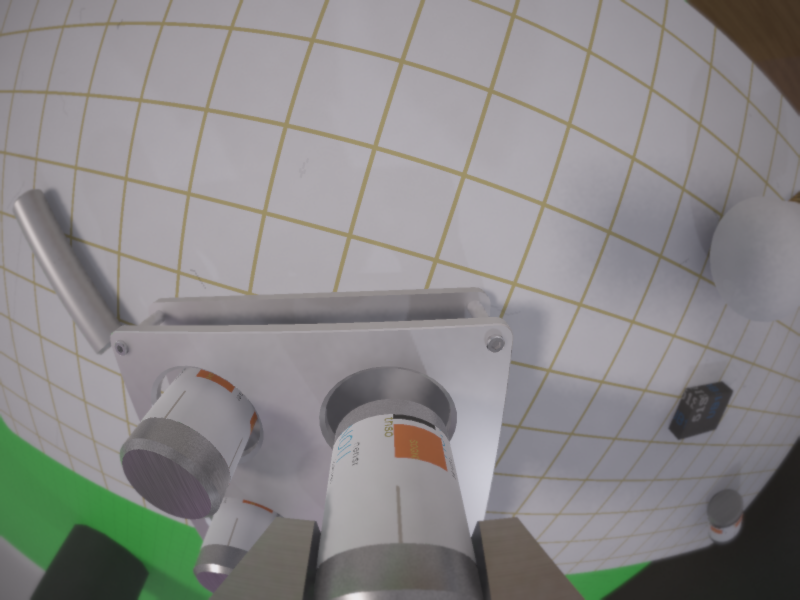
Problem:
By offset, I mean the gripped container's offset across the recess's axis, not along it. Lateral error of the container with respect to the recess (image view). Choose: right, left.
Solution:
Right
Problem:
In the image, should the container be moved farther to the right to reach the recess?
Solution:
No
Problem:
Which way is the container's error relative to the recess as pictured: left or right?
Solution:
Right
